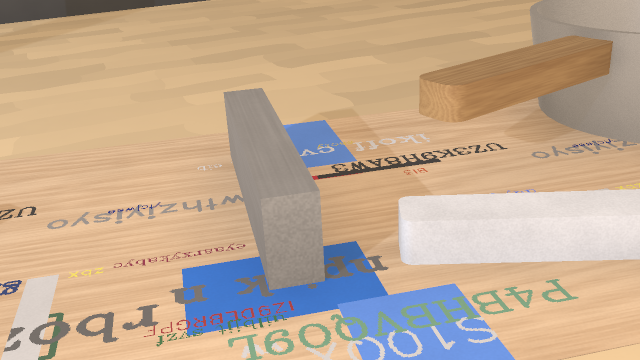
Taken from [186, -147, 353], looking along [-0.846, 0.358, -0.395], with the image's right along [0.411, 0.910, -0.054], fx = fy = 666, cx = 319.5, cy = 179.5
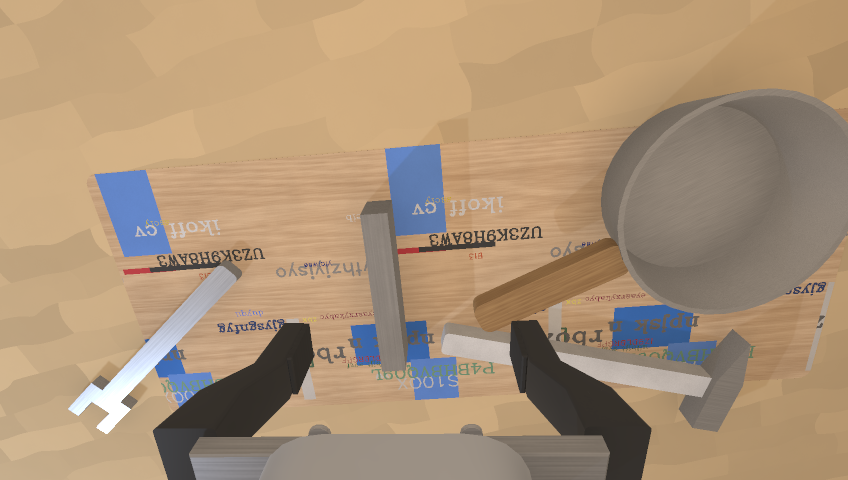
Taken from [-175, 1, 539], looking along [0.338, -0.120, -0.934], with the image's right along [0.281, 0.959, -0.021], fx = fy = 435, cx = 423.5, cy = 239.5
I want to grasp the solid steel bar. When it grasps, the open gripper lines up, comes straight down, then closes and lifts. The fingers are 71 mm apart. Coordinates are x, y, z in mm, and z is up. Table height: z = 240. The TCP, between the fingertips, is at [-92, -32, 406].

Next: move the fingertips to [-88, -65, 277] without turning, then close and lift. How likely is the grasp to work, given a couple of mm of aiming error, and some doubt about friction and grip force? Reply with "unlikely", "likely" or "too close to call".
unlikely

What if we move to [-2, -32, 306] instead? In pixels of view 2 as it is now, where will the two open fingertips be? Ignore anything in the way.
[403, 364] and [514, 363]

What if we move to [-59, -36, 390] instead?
[341, 385] and [510, 383]

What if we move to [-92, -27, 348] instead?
[353, 268] and [500, 265]

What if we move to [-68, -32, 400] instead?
[338, 379] and [520, 377]
